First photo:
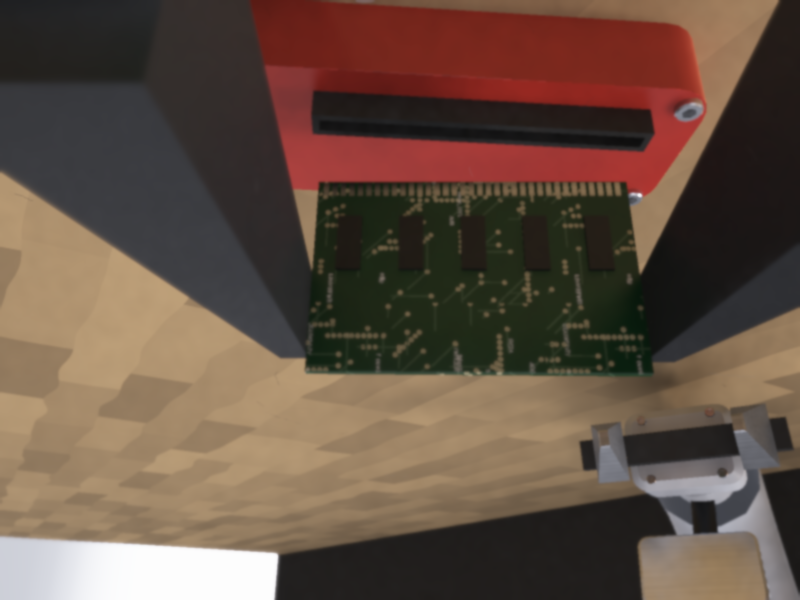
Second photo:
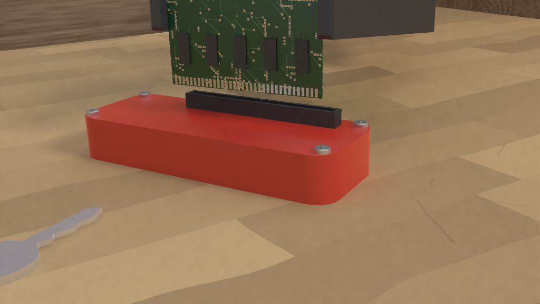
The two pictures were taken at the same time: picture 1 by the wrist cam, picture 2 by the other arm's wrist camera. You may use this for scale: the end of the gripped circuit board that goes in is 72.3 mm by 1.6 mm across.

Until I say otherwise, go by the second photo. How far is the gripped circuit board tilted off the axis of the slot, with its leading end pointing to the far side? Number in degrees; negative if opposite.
1

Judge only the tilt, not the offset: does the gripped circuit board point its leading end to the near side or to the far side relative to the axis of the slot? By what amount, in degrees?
1° to the far side

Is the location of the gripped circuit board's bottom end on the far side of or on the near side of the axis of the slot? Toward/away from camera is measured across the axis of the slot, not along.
near side

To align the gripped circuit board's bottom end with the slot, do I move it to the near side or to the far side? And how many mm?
8 mm to the far side

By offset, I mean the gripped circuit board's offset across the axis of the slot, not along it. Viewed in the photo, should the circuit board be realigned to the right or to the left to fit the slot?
Right

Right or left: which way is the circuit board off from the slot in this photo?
It's off to the left.

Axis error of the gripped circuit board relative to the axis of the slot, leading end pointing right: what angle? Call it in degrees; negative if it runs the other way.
0

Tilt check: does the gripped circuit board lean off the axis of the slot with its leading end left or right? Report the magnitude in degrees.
0°

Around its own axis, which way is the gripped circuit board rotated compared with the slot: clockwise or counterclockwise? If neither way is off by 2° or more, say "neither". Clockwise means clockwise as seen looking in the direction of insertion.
counterclockwise
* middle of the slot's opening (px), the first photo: (482, 134)
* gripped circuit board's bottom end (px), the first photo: (471, 183)
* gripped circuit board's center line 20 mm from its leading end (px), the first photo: (474, 258)
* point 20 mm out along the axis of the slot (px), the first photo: (485, 208)
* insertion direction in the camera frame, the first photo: [0.02, -0.91, 0.42]
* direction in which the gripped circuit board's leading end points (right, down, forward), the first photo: [0.01, -0.91, 0.41]
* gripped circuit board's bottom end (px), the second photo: (244, 90)
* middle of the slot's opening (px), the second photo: (258, 100)
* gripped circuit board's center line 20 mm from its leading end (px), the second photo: (242, 44)
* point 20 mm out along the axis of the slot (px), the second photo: (257, 55)
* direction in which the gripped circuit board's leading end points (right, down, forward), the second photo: [0.03, 0.94, 0.35]
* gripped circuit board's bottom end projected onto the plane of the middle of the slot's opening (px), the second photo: (244, 105)
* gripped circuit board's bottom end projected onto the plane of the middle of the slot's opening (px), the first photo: (470, 160)
